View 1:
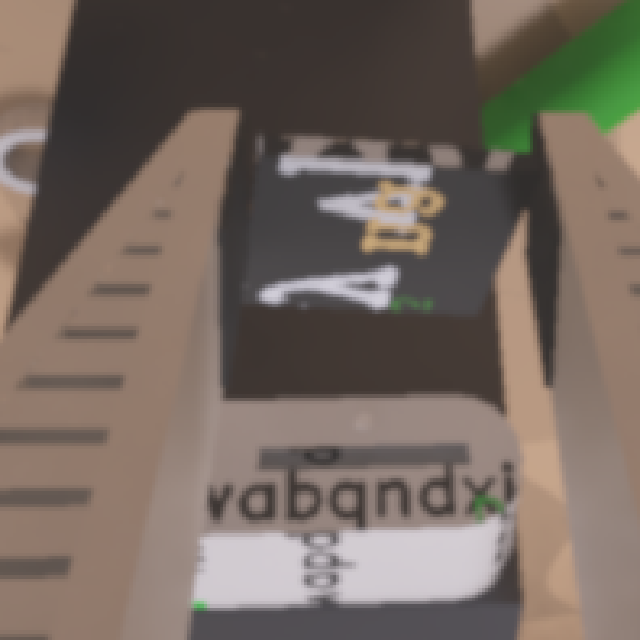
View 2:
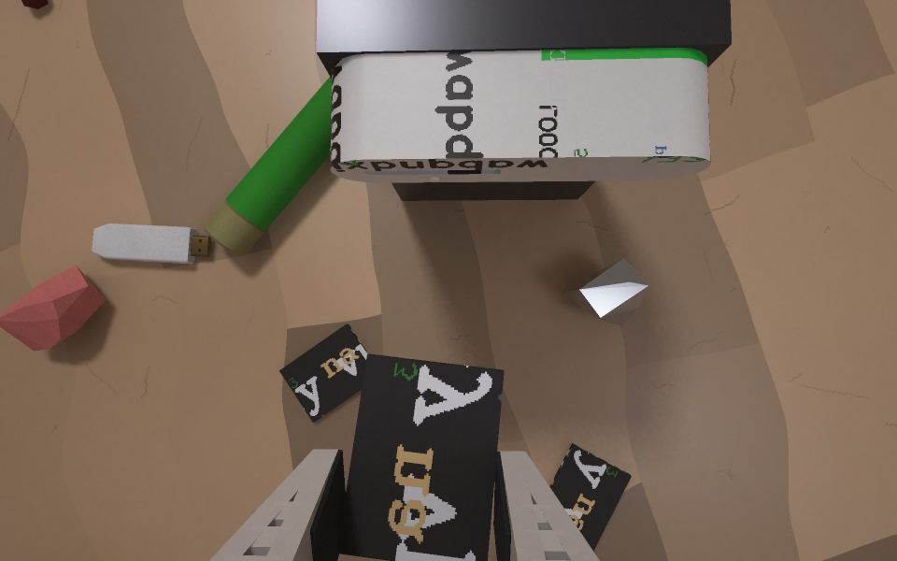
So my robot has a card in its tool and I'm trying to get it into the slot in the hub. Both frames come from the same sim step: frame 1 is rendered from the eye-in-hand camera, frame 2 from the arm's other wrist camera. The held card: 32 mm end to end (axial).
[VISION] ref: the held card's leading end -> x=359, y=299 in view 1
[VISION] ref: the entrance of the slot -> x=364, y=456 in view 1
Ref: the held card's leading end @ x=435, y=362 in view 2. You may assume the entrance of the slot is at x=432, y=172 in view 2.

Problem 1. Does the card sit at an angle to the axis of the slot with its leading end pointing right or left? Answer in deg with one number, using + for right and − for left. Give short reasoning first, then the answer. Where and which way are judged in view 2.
Leading end at x=435, y=362
30 mm back along its center line: x=413, y=548
If it were straight, that would be at x=434, y=538
The difference has a component of 21.2 px left
At about 6.0 px/mm, that's 21.2 / 6.0 = 3.5 mm
Its back end leans asin(3.5 / 30) = 7° that way, so its leading end points right
Answer: 7

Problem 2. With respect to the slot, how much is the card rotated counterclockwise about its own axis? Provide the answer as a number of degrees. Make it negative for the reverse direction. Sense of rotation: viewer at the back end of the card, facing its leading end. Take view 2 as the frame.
-1

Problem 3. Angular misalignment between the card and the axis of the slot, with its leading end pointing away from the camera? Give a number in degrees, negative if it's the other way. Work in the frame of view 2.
11

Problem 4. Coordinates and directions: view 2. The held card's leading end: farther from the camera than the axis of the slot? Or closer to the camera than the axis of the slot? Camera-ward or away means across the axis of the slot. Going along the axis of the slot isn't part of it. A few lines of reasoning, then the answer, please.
View 2: leading end at x=435, y=362, slot at x=432, y=172
View 1: leading end at x=359, y=299, slot at x=364, y=456
Let g be the gap along the axis, d the offset away from view 2's camera, and s the offset to the right in view 2
s ≈ 0.6 mm
In view 2 it looks 32.6 mm out along the axis: 0.96 g + 0.27 d = 32.6
In view 1 it looks 14.3 mm out along the axis: 0.45 g + 0.89 d + 0.04 s = 14.3
Solving: g = 34.3 mm, d = -1.3 mm
Answer: closer

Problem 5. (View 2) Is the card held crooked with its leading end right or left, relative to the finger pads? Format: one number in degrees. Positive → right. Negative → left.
6
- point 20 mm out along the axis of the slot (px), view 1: x=365, y=363
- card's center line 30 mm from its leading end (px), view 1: x=398, y=164
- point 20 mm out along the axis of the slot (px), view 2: x=432, y=281
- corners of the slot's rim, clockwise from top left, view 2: x=364, y=171, x=500, y=169, x=499, y=173, x=367, y=175
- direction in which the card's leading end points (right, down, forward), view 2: [0.12, -0.96, 0.25]
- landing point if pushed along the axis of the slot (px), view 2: x=436, y=170
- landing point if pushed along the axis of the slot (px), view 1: x=358, y=468

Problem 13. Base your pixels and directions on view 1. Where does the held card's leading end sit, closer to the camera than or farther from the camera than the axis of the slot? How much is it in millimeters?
closer, 1.4 mm

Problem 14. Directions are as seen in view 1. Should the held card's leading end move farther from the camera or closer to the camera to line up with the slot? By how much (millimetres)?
farther, 1.4 mm
